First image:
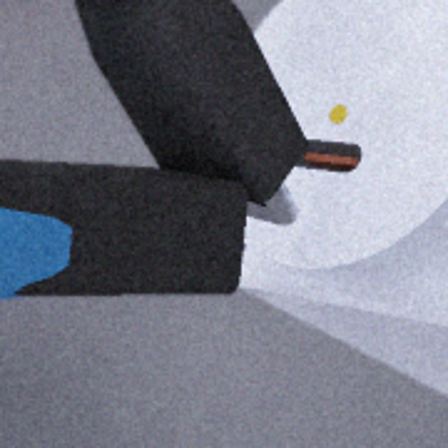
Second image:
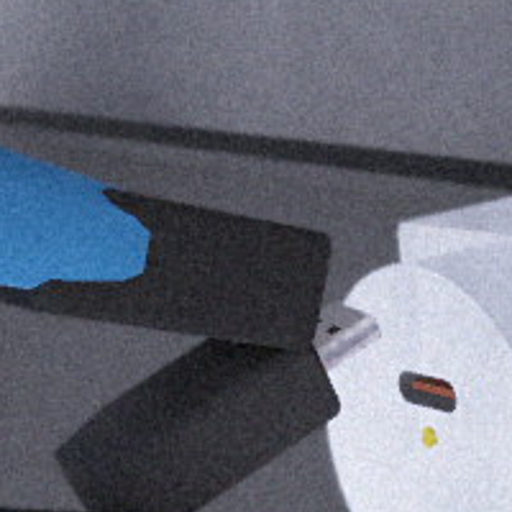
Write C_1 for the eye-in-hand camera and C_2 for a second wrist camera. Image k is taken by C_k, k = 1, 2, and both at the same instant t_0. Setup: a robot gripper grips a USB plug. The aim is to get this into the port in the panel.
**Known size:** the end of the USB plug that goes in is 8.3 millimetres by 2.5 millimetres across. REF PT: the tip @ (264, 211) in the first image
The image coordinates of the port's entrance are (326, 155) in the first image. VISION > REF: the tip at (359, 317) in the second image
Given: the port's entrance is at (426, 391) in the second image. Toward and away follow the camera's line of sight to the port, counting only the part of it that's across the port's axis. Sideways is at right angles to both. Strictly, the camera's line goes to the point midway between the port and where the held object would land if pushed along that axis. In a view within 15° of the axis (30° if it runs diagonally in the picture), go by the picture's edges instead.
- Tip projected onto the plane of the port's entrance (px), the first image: (303, 233)
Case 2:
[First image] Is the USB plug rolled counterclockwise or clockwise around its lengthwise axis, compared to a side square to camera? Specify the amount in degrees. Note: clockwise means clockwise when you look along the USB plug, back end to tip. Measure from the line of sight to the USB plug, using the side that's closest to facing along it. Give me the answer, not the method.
Counterclockwise, 35°
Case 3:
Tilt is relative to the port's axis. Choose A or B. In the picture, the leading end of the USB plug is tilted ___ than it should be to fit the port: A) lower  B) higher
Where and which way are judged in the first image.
A
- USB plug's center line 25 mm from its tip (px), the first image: (158, 22)
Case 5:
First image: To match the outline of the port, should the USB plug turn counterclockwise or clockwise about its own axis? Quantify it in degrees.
Counterclockwise, 2°
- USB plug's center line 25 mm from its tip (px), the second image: (129, 471)
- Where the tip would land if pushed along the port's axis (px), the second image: (416, 303)
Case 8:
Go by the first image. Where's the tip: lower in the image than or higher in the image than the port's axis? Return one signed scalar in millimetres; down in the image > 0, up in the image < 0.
8
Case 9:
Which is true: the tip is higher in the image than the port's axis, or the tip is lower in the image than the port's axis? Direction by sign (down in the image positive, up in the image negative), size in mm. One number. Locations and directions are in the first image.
8
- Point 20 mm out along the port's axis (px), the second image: (242, 444)
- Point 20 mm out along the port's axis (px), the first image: (198, 72)
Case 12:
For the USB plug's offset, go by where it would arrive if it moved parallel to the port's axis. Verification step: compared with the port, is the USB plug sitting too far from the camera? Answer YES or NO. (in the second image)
NO
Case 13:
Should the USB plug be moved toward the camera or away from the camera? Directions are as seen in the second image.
away from the camera
